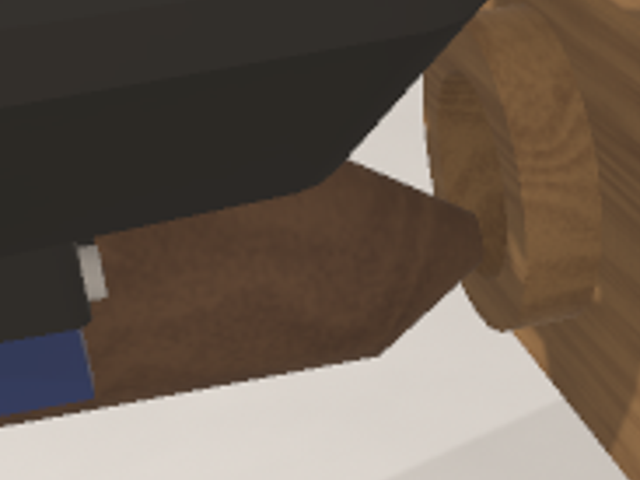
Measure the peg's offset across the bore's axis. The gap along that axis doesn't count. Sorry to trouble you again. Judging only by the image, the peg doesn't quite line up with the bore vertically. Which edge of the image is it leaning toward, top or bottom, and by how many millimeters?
Bottom, 7 mm
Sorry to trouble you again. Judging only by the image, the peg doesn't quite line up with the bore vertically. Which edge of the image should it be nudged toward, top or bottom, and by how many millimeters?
Top, 7 mm
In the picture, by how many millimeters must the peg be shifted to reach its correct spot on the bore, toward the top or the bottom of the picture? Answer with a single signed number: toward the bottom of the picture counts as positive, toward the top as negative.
-7 mm
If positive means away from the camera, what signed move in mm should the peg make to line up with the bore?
+7 mm
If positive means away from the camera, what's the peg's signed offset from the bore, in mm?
-7 mm
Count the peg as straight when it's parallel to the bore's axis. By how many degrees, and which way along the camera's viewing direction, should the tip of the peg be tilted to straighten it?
3° away from the camera
